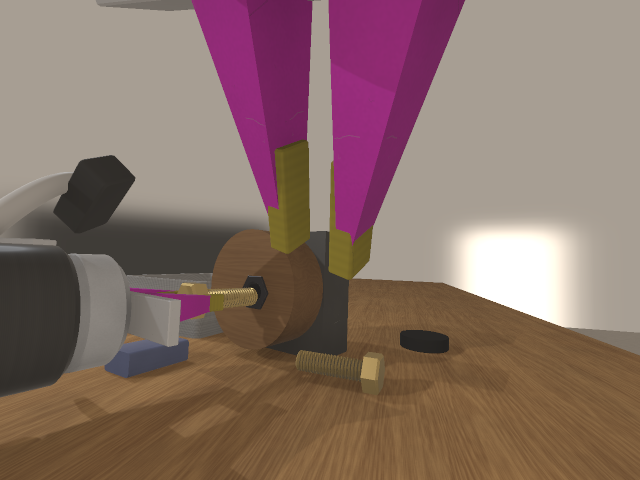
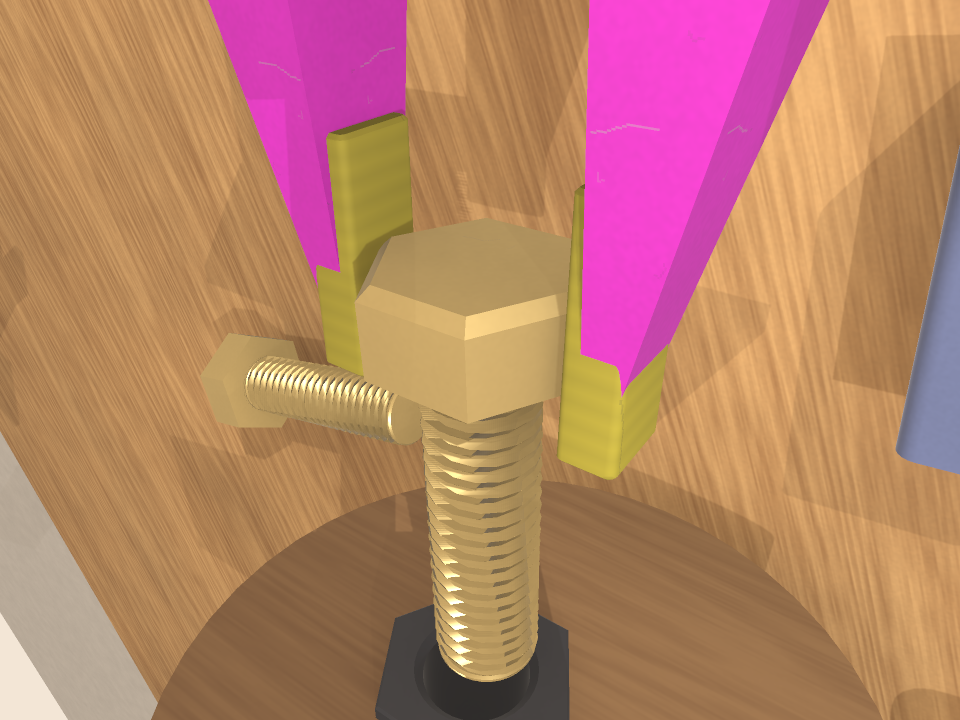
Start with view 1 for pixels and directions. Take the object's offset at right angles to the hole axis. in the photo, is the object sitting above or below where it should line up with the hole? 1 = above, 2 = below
2

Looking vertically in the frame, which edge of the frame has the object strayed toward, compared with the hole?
The bottom edge

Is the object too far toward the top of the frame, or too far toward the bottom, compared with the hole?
Too far toward the bottom
